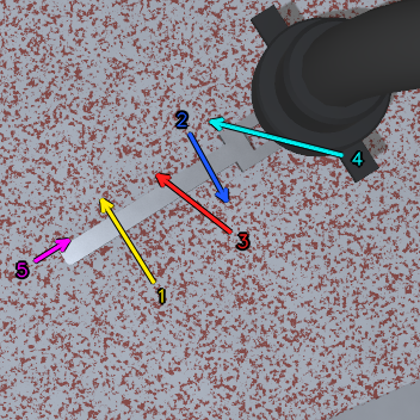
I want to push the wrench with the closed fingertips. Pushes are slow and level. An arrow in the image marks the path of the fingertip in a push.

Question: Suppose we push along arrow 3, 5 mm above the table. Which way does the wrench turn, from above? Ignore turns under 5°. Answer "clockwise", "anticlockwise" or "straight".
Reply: straight
